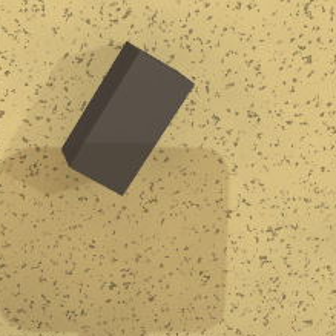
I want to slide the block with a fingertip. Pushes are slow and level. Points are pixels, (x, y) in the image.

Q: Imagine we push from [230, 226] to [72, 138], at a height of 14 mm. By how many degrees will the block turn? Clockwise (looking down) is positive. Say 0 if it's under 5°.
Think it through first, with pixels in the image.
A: In the image, it goes mostly left.
The center of mass is at [124, 118].
The push's line passes below the center of mass.
Pushing left, below the center of mass, turns it clockwise.
Answer: 56
